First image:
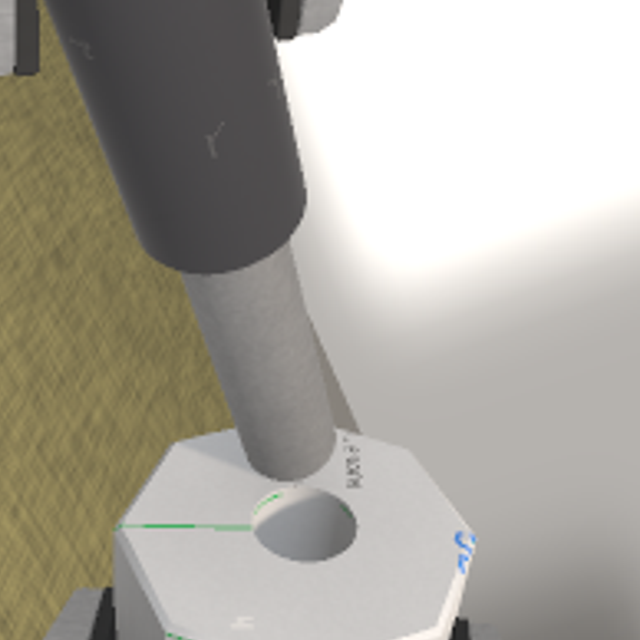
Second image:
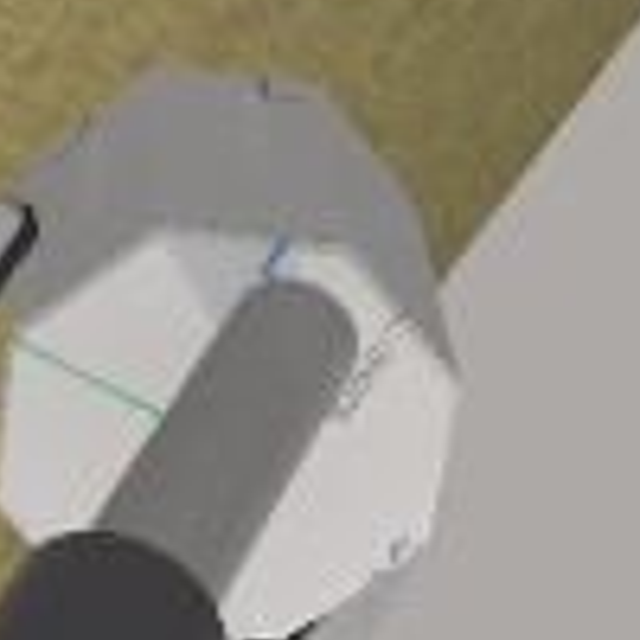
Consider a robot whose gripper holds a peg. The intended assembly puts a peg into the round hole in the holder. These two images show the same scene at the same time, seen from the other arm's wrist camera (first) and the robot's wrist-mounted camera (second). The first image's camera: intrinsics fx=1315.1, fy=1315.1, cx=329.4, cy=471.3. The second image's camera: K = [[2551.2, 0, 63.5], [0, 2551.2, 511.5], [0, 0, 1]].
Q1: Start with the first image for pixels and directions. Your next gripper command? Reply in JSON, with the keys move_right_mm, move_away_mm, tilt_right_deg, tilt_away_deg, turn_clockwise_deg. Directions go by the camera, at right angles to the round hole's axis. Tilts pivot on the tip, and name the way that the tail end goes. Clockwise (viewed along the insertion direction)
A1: {"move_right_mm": 3.0, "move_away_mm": -12.0, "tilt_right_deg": 12, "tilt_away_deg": 17, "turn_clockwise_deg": 0}
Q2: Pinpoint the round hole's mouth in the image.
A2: [304, 523]
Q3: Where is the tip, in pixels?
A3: [290, 441]
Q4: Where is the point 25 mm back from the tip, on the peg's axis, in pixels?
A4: [254, 322]
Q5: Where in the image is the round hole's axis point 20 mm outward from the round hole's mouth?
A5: [320, 397]
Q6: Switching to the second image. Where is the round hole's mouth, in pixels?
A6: [234, 441]
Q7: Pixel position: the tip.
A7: [294, 337]
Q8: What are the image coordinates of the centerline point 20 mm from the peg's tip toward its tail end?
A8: [221, 457]
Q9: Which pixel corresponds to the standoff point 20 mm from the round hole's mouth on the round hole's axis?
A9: [242, 550]
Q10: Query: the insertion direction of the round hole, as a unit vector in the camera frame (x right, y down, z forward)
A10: [0.03, -0.48, 0.88]
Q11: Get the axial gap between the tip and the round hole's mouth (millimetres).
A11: 2.3
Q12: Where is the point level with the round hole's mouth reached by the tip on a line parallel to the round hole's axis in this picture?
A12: [292, 326]
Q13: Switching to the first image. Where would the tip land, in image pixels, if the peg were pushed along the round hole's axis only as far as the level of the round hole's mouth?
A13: [288, 454]
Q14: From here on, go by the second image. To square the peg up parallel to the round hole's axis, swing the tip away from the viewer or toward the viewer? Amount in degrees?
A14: 4 degrees away
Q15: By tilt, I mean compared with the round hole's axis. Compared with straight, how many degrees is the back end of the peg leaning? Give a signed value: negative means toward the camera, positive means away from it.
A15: +4°
